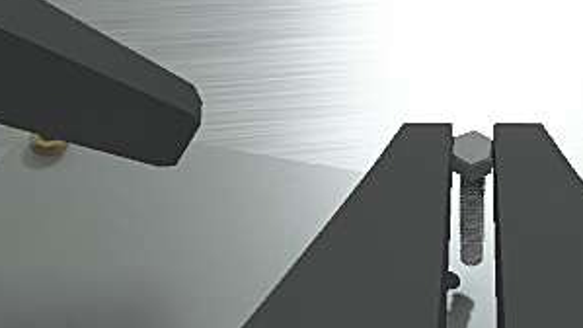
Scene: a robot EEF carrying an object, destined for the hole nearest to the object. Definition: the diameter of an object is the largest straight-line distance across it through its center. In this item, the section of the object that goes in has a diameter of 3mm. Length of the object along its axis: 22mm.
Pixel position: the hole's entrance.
[447, 280]

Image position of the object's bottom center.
[471, 257]

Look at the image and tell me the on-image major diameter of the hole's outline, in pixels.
27 px

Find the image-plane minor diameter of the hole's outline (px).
19 px

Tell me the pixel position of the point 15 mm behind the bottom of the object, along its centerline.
[472, 186]

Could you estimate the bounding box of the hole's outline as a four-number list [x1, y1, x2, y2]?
[434, 270, 460, 290]

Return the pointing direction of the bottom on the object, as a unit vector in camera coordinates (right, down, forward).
[0.00, 0.66, 0.75]

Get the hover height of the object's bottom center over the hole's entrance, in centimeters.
0.2 cm

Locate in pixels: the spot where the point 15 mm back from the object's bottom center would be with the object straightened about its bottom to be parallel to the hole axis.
[492, 165]

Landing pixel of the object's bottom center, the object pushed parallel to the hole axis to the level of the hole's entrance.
[468, 270]

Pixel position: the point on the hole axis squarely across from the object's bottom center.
[450, 267]

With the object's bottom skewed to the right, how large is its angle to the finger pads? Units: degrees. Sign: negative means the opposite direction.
0

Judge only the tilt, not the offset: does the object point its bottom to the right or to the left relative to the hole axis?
right

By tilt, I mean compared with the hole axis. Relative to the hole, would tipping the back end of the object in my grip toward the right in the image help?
Yes

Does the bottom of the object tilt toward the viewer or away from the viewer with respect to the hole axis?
away

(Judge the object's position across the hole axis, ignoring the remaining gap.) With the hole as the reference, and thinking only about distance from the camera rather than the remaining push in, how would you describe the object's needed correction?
Closer to the camera

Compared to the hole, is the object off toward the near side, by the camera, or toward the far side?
Toward the far side, 2 mm.
